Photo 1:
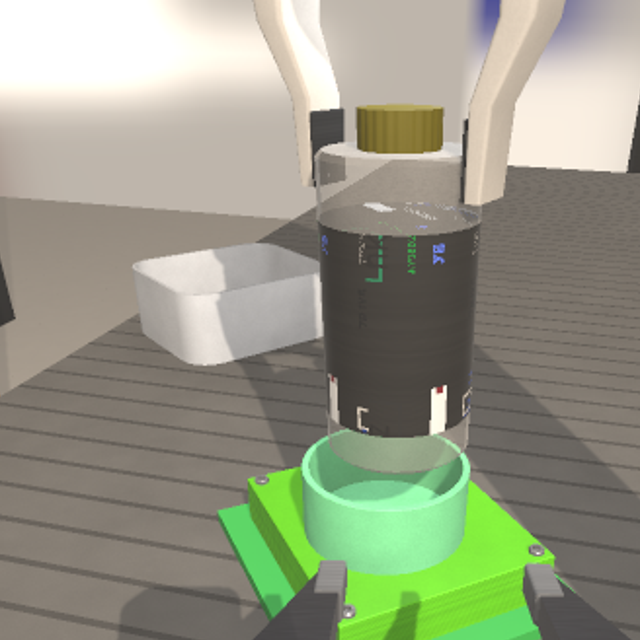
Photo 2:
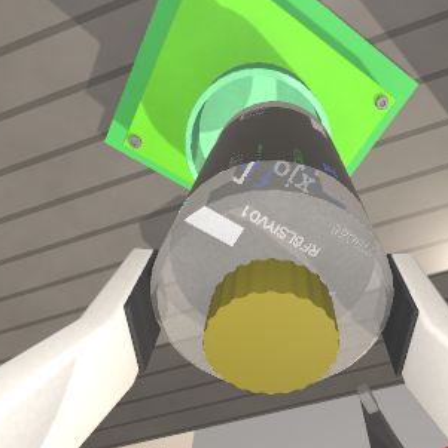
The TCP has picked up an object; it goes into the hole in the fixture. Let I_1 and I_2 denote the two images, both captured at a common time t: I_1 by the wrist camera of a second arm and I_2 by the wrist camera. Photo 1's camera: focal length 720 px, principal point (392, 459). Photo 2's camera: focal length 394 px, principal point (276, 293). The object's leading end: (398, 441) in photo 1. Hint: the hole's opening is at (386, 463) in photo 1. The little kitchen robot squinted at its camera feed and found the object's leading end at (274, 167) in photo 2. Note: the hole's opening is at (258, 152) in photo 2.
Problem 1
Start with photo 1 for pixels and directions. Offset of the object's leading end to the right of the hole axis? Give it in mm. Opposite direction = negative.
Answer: 4.7
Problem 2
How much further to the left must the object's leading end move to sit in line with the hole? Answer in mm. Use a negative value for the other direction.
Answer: 4.7
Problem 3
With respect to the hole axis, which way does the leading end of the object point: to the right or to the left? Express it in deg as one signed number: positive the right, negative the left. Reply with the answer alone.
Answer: 1.3
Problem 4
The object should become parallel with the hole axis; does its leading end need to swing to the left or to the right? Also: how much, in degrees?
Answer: 1.3° left
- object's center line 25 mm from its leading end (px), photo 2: (274, 186)
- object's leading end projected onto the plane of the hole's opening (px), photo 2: (273, 158)
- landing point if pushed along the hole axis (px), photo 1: (397, 470)
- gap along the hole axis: 13.9 mm
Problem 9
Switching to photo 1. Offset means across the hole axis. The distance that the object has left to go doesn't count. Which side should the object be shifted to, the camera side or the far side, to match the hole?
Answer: The far side, 6.0 mm.
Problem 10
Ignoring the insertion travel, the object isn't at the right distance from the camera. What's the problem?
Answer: It's too close to the camera.
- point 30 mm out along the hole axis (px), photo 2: (258, 172)
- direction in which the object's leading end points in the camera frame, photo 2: [0.00, -0.57, 0.82]
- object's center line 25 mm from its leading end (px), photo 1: (398, 383)
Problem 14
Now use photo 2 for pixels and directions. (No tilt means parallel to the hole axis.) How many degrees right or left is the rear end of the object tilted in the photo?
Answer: 1.5° left.
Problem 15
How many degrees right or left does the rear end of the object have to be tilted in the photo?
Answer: 1.5° right.
